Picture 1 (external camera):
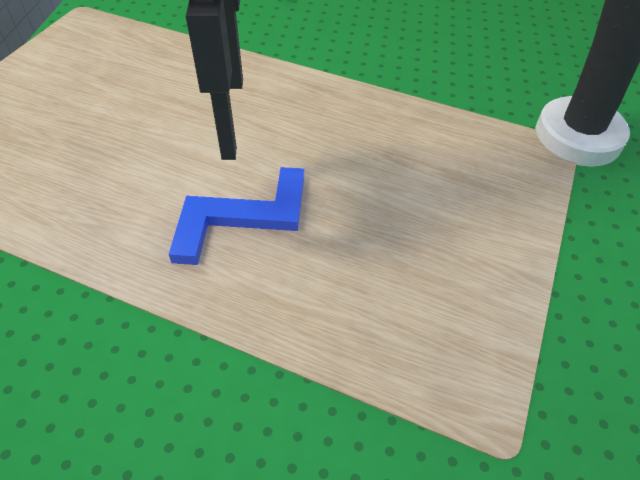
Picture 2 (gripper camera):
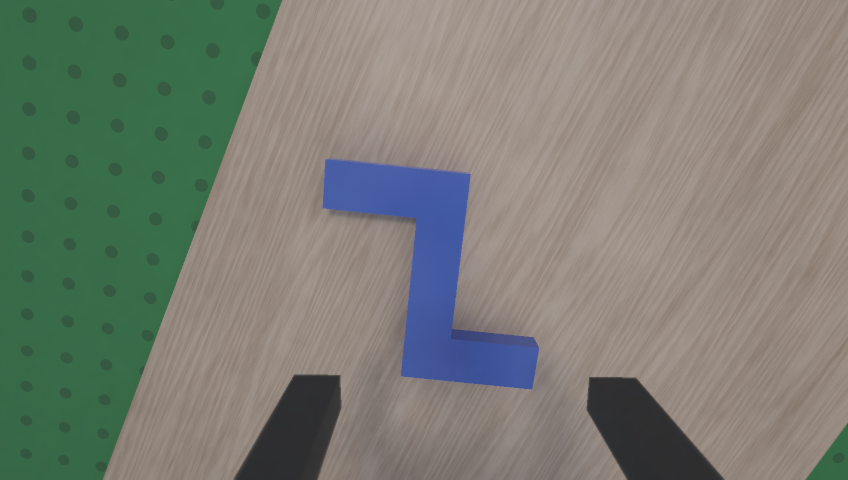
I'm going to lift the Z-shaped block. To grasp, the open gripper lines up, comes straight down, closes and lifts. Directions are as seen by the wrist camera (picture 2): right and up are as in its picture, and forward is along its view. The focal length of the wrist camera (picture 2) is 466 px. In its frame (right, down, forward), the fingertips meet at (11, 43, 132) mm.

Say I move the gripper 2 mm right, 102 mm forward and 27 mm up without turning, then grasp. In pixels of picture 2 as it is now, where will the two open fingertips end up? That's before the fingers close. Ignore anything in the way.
(381, 272) and (520, 273)

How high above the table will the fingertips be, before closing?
6 mm

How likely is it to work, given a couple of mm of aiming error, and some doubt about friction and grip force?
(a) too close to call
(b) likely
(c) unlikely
b

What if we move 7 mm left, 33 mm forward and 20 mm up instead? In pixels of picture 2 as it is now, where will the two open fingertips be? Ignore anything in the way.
(336, 305) and (533, 306)

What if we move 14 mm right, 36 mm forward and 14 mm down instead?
(398, 396) and (591, 397)
